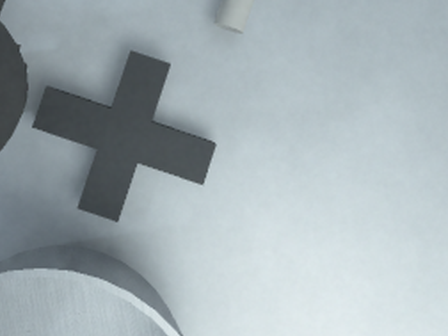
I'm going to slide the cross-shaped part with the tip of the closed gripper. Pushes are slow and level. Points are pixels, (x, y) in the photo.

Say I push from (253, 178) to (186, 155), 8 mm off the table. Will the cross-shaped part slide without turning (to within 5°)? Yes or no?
Yes

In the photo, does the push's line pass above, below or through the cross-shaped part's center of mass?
Through it

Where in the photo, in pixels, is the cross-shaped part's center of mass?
(124, 134)

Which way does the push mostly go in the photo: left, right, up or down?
left
